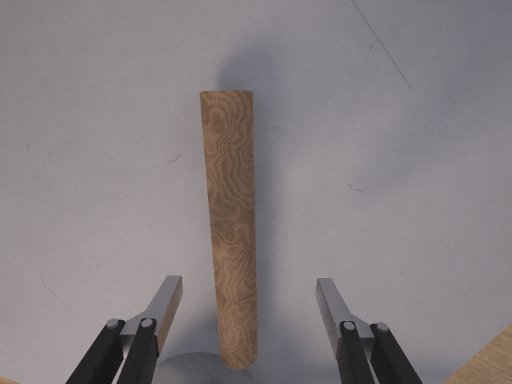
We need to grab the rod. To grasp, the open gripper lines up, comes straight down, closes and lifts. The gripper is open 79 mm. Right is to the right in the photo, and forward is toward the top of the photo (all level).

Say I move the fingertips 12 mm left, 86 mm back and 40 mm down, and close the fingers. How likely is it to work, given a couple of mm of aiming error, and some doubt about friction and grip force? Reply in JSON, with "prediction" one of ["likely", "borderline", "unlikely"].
{"prediction": "likely"}

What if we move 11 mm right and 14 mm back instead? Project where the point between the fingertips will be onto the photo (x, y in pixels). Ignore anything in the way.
[267, 304]

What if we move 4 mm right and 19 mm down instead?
[256, 267]

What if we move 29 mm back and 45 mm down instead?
[250, 279]

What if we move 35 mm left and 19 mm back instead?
[193, 312]

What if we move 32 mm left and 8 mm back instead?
[195, 298]
